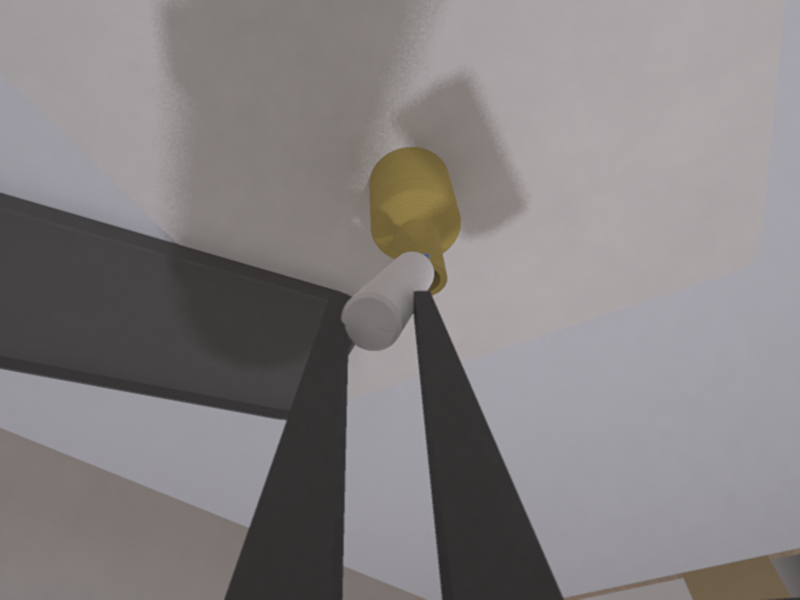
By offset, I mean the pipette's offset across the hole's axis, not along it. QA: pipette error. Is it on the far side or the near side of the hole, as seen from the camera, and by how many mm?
Near side, 14.3 mm
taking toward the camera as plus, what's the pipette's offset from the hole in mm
+14.3 mm
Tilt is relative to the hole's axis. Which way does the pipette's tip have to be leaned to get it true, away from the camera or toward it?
Toward
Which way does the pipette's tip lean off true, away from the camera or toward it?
Away
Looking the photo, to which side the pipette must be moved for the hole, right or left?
Left
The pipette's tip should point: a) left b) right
a
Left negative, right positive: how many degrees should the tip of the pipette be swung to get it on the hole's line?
-11°
